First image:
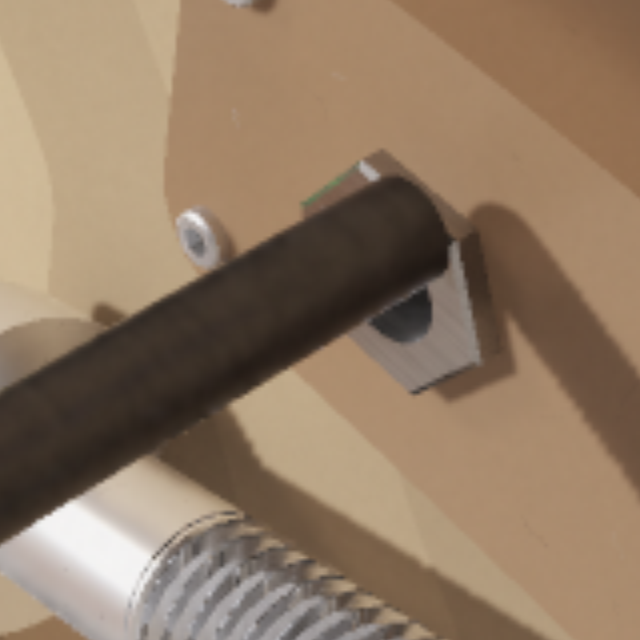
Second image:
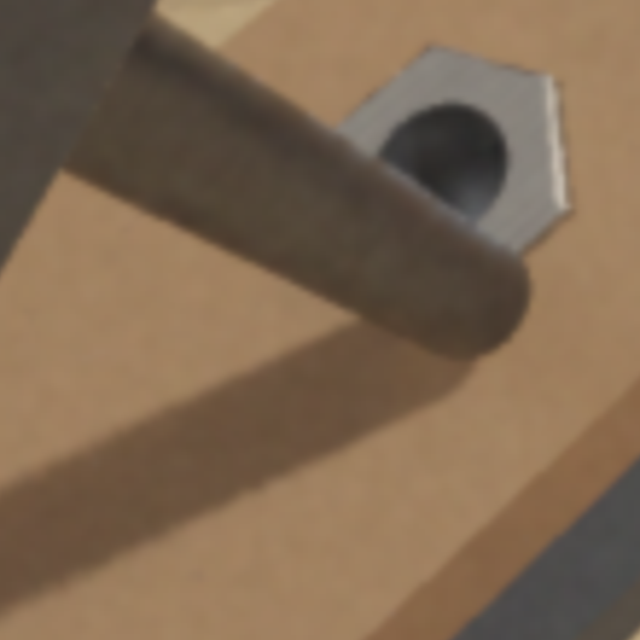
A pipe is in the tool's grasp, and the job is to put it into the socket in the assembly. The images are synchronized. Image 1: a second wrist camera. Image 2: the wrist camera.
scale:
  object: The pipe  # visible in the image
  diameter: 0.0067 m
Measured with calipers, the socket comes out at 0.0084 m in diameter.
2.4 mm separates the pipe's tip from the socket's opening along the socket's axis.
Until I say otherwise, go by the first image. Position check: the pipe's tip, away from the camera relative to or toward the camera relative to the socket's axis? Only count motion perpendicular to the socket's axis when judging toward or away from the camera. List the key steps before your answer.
The first image: leading end at (408, 228), socket at (384, 283)
The second image: leading end at (473, 299), socket at (439, 171)
Let g be the gap along the axis, d the offset away from the first image's camera, and s the offset downward in the first image
s ≈ -2.1 mm
In the first image it looks -2.8 mm out along the axis: 0.83 g + 0.56 d + 0.01 s = -2.8
In the second image it looks 4.5 mm across the axis (down is positive): -0.7 d + 0.71 s = 4.5
Solving: g = 2.4 mm, d = -8.6 mm
=> toward

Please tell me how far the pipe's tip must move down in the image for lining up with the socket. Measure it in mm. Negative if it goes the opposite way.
+2.1
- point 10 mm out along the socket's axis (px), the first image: (264, 355)
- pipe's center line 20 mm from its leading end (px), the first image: (136, 385)
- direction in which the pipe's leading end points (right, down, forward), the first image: [0.75, -0.52, 0.41]
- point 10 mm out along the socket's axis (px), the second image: (386, 134)
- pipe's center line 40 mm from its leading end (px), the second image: (205, 145)
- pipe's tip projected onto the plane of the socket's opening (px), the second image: (485, 306)
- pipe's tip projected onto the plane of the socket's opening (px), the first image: (437, 211)
